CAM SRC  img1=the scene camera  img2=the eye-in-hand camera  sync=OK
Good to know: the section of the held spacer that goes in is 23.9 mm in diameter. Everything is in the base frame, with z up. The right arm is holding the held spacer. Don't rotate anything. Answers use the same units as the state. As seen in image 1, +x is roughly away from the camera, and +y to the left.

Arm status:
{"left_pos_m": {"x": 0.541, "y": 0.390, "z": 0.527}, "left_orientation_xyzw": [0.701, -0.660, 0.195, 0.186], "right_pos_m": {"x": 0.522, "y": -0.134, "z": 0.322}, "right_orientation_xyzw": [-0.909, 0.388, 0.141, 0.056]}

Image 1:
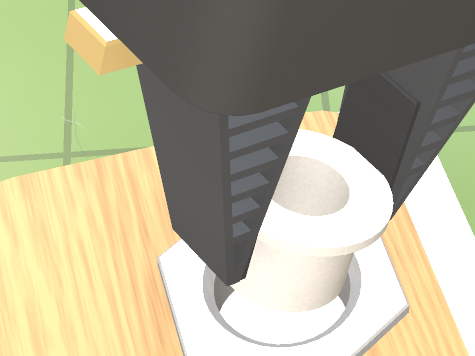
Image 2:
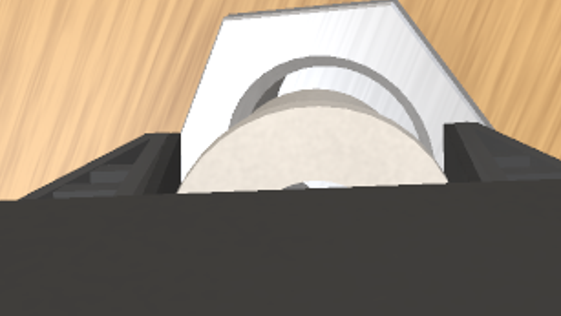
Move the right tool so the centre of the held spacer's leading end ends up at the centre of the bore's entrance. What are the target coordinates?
{"x": 0.522, "y": -0.134, "z": 0.317}
